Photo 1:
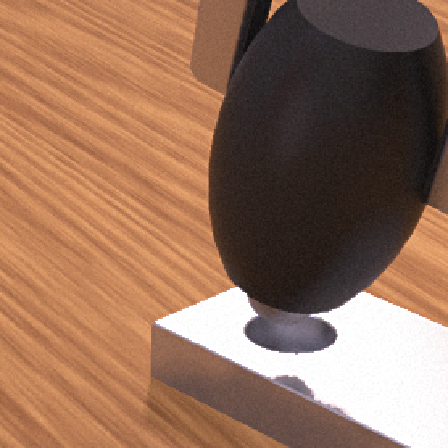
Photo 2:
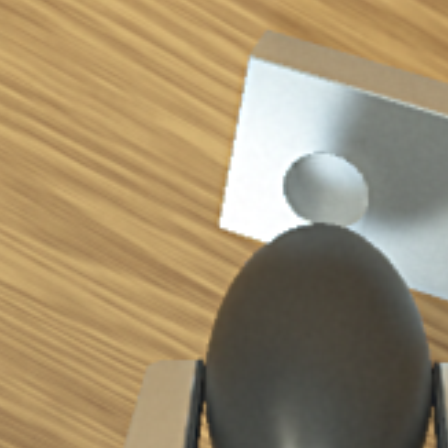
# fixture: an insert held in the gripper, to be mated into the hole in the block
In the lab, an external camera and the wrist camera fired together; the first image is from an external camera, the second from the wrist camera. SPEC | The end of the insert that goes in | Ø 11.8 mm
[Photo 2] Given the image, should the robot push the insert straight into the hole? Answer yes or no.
No. Swing the insert's back end 15° left, pivoting on its leading end. Move the insert 3 mm left and 5 mm towards the camera. Then push it straight in.
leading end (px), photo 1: x=278, y=305
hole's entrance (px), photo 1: x=290, y=331
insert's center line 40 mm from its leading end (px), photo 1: x=348, y=74
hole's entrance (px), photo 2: x=325, y=192
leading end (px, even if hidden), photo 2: x=318, y=247
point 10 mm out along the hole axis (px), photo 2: x=308, y=227
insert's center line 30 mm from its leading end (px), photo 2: x=317, y=387
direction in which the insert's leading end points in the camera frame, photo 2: [0.06, -0.69, 0.72]
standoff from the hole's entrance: 7 mm
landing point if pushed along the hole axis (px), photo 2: x=329, y=223
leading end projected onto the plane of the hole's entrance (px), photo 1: x=275, y=347
